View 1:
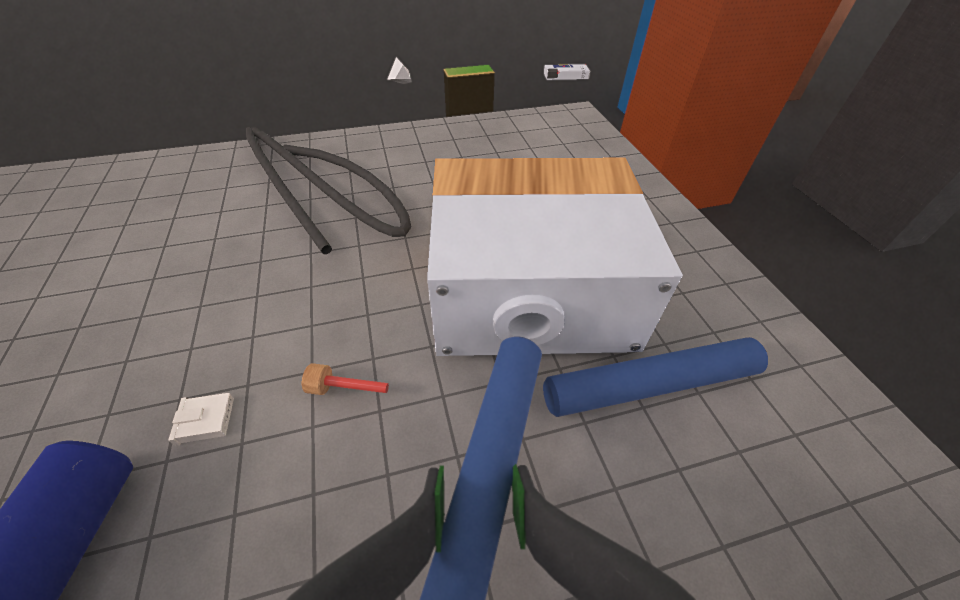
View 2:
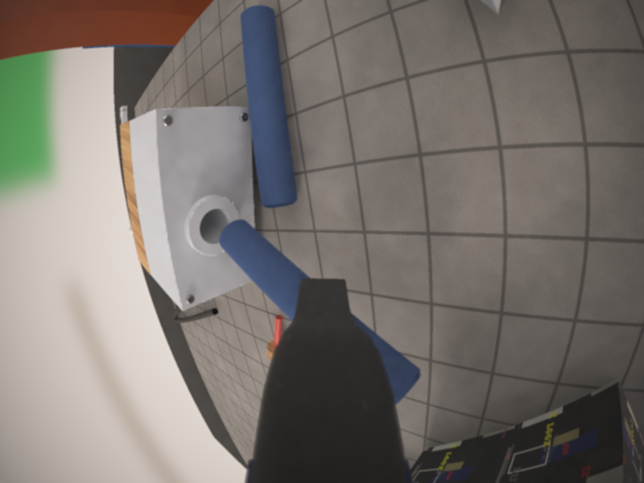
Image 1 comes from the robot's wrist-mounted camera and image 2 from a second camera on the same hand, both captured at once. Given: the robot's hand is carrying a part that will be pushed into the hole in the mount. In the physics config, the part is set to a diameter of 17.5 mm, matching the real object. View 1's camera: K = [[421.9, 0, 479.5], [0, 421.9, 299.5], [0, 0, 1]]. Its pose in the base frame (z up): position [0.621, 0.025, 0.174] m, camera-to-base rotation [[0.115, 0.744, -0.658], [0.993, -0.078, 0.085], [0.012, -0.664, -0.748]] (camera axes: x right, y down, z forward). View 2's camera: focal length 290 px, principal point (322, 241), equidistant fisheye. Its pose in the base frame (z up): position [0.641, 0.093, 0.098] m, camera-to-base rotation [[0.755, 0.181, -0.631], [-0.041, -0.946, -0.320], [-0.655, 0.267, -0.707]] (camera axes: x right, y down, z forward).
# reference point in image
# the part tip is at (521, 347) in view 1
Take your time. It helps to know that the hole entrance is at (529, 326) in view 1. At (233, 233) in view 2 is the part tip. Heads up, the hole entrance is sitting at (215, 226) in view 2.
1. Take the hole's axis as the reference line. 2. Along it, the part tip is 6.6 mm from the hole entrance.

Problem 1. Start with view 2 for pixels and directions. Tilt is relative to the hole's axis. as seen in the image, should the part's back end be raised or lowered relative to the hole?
it should be raised.

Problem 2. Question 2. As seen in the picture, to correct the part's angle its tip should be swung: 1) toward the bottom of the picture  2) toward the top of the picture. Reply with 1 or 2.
1

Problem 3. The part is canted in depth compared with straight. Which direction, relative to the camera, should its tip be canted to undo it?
Away from the camera

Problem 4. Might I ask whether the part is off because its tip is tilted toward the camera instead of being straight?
Yes

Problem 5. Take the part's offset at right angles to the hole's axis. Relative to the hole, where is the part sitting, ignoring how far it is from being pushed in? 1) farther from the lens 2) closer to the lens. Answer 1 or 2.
1

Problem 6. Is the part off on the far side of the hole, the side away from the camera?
Yes
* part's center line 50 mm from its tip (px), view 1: (490, 462)
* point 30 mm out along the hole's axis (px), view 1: (538, 390)
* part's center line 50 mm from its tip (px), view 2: (301, 299)
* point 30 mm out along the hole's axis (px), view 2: (251, 242)
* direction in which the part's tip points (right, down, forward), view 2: [-0.70, -0.54, 0.47]
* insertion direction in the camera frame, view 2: [-0.76, -0.26, 0.60]
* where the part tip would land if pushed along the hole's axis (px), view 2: (226, 230)
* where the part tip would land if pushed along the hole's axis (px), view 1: (520, 334)
